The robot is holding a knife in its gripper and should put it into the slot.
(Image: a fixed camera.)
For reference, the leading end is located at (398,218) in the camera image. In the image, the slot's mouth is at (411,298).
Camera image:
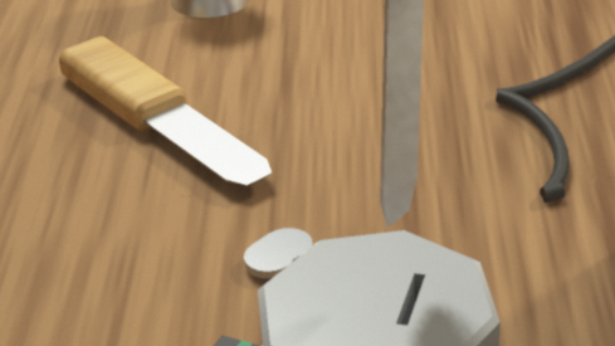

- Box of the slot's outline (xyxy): [395, 273, 425, 325]
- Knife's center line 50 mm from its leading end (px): (403,28)
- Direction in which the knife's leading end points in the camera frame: [-0.05, 0.92, 0.39]
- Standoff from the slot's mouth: 21.1 mm
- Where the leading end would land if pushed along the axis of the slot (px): (400,282)
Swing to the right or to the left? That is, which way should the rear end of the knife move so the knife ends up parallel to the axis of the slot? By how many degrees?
Left, 3°
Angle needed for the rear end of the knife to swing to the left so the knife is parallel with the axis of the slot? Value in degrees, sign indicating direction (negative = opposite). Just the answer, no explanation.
3
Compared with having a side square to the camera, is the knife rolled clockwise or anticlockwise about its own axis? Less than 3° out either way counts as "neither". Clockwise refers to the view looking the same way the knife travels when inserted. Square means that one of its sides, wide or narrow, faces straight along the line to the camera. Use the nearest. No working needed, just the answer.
Clockwise
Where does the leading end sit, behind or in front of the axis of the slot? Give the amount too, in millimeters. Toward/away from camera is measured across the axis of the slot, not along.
Behind, 6.7 mm
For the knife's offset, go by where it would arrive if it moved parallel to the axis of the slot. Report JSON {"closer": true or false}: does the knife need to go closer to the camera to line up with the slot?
{"closer": true}
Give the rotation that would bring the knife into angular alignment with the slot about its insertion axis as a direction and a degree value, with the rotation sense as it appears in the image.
anticlockwise 14 deg
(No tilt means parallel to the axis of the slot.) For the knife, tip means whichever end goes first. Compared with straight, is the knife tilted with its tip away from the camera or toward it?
It's tilted with its tip toward the camera.
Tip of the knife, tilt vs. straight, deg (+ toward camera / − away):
12°
